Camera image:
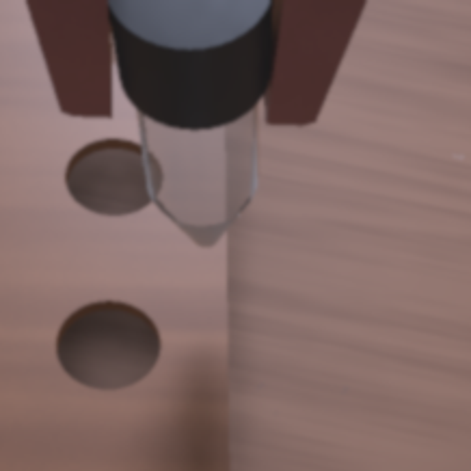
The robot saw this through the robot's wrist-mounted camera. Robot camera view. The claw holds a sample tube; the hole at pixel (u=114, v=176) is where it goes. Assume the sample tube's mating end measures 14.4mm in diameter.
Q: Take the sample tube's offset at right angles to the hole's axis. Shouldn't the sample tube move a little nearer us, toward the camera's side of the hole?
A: No

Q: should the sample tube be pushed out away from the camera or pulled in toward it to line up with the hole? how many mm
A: pushed out away from the camera, 19.3 mm

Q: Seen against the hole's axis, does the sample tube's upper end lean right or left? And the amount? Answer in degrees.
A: 3.1° left

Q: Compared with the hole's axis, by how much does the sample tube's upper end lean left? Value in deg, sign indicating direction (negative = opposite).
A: 3.1

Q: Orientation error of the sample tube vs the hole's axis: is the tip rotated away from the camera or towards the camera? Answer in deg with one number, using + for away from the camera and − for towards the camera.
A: 3.2

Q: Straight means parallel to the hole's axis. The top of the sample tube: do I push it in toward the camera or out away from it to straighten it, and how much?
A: Out away from the camera, 3.2 degrees

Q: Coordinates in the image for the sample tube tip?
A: (205,236)

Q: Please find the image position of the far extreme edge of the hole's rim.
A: (113,138)

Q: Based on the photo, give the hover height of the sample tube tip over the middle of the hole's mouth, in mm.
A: 10.0

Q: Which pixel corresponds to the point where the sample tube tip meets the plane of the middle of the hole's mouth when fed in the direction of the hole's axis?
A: (205,279)

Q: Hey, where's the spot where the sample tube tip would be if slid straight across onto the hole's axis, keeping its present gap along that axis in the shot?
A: (109,129)

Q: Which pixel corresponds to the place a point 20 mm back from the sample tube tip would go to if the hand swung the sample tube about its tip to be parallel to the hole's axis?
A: (208,135)
